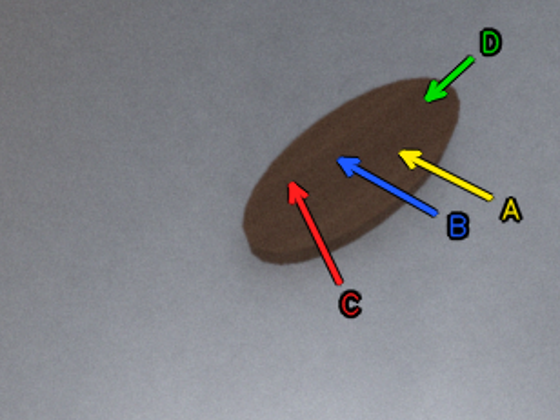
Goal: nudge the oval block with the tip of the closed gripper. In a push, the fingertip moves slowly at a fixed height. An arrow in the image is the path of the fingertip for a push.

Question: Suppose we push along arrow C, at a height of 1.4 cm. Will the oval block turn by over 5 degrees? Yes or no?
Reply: Yes
